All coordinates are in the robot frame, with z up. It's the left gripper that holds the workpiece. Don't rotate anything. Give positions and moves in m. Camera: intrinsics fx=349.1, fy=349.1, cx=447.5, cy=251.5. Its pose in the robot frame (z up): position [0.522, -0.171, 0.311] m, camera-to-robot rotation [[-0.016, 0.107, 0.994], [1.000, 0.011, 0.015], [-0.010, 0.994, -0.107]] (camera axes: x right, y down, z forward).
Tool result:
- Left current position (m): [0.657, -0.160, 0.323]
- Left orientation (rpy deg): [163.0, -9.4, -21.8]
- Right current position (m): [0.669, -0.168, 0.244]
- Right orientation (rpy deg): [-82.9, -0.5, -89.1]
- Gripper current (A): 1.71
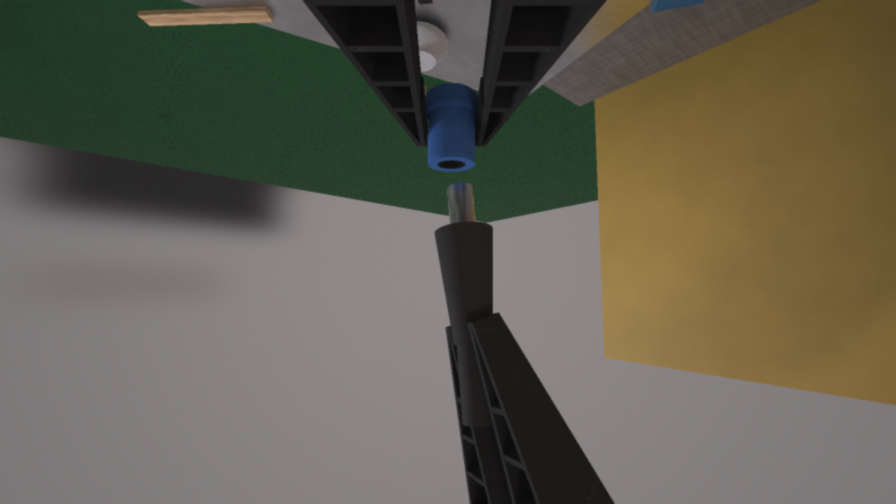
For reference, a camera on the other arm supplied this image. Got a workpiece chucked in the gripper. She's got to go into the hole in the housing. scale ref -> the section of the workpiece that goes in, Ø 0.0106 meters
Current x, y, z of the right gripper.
[0.669, -0.168, 0.244]
